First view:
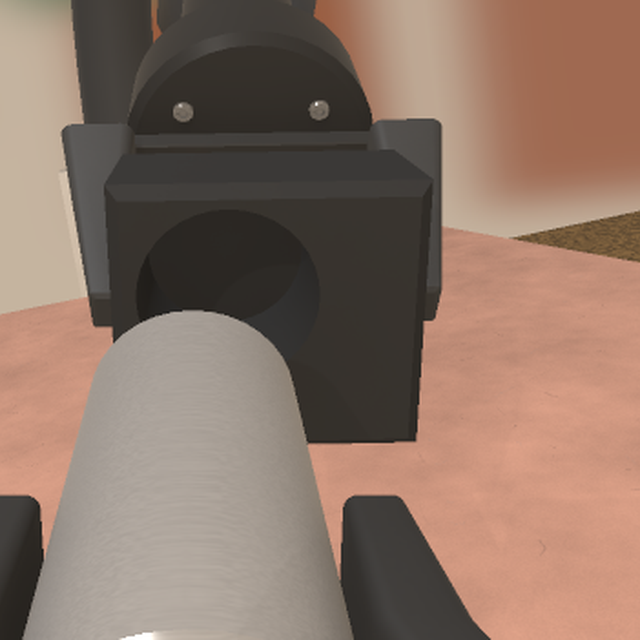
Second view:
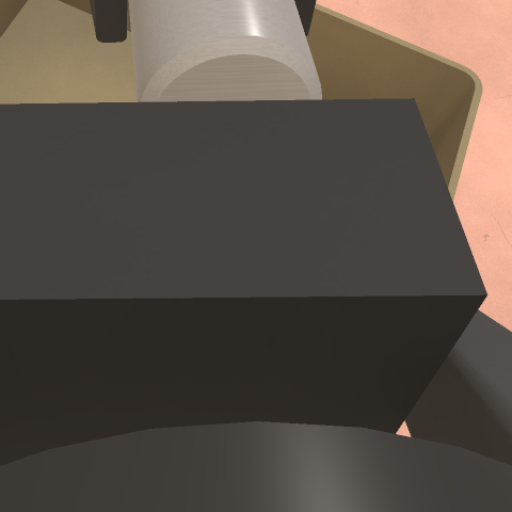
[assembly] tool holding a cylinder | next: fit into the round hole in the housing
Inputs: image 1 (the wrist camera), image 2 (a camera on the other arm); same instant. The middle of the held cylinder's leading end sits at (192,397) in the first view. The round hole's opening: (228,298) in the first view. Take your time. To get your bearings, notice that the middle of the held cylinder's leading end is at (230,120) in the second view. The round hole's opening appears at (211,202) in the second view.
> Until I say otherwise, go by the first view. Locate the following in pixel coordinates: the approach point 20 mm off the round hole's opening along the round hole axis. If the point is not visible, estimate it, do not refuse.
(231,348)
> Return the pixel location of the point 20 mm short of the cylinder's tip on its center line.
(191,484)
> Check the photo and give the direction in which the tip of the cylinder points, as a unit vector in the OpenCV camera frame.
[-0.03, -0.29, 0.96]
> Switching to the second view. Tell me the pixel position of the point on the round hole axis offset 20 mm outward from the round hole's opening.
(199,106)
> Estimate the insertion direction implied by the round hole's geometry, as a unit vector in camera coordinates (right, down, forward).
[0.00, 0.79, -0.61]
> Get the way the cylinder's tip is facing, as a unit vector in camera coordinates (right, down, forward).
[0.01, 0.77, -0.63]
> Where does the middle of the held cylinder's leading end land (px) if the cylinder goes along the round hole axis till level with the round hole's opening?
(247,230)
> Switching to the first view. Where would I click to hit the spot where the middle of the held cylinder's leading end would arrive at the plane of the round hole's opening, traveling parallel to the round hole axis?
(195,331)
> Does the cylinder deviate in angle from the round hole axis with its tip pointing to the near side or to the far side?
near side
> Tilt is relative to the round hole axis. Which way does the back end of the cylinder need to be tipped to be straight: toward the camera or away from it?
The back end needs to be tipped toward the camera.
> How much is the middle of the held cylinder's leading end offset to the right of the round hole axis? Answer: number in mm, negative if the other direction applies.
-5.9
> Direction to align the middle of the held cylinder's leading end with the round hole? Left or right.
right
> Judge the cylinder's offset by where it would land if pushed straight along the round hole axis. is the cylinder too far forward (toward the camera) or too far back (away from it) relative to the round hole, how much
too far back, 6.3 mm
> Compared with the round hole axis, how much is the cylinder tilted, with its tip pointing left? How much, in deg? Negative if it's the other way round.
1
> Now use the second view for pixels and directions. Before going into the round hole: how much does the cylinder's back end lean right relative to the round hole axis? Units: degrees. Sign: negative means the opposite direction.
-1
